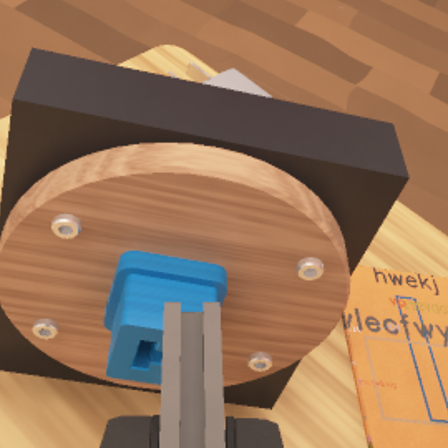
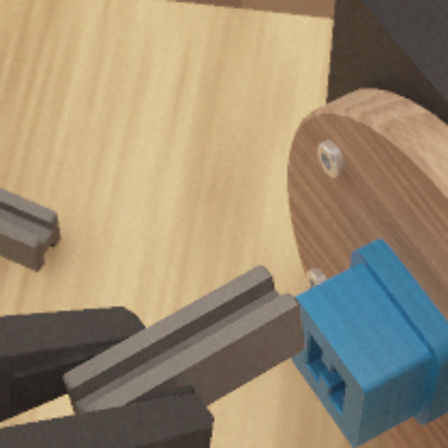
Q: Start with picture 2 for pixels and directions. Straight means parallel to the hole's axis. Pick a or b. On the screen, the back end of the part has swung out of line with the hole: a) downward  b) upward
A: a

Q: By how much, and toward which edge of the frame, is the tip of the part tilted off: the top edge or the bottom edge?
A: 2.5° toward the top edge

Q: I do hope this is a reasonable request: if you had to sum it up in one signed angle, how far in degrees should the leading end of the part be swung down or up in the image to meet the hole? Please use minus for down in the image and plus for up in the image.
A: -2.5°

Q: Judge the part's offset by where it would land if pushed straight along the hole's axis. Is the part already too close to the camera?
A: Yes

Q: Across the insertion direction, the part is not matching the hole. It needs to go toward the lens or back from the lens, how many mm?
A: Back from the lens, 24.6 mm.

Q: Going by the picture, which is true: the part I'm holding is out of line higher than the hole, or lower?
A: higher

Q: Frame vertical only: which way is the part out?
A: Toward the top

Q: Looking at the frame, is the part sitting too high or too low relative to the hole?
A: Too high
